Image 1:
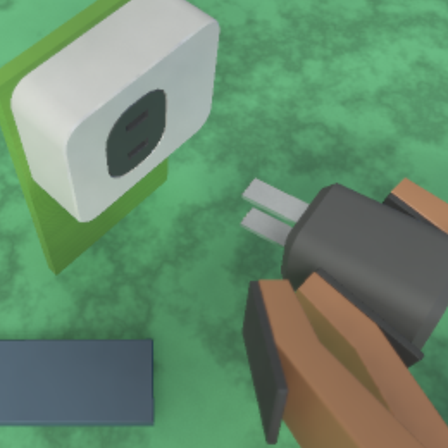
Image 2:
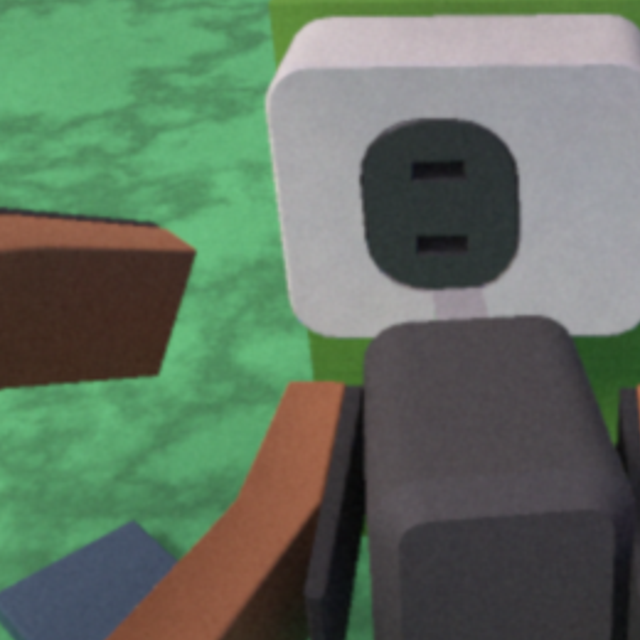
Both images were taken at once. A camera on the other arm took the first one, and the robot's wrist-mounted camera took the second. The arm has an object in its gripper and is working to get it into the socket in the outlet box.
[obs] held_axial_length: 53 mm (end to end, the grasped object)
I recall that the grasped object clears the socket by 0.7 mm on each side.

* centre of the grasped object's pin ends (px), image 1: [246, 202]
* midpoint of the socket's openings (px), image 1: [137, 135]
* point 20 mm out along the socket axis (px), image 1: [189, 176]
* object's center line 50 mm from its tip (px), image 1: [435, 298]
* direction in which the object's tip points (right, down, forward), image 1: [-0.78, -0.45, 0.44]
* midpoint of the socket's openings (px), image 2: [441, 209]
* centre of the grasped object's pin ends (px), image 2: [457, 338]
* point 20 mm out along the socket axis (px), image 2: [431, 274]
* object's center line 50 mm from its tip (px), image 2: [504, 583]
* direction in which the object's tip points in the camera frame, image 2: [-0.14, -0.37, 0.92]
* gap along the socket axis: 0.0362 m
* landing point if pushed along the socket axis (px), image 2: [471, 210]
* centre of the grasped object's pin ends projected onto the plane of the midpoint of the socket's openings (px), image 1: [149, 126]
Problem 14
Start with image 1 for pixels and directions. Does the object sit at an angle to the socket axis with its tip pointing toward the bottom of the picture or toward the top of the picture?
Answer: down
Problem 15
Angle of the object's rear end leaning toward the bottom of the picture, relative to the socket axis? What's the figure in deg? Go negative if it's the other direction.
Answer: -10.3
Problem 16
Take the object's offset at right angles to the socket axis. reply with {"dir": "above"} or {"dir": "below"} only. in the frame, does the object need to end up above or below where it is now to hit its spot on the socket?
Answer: {"dir": "below"}
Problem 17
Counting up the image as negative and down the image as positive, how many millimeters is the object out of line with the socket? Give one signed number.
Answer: -4.0 mm
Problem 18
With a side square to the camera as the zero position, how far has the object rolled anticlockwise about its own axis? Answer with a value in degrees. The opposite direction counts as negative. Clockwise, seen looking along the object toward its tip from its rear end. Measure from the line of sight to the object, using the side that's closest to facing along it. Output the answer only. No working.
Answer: -32.9
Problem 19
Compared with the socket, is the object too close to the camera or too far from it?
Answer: Too far
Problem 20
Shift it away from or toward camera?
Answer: Toward
